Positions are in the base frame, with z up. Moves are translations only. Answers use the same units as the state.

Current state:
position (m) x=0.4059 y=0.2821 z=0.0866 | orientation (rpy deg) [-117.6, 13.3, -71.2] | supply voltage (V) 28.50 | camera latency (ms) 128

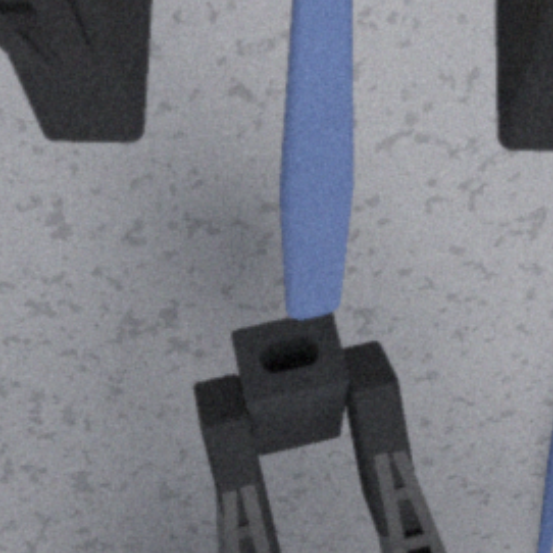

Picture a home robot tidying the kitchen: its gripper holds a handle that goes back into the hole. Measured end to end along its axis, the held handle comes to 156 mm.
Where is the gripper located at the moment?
x=0.4059 y=0.2821 z=0.0866
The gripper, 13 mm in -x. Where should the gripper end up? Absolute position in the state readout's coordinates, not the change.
x=0.3929 y=0.2821 z=0.0866
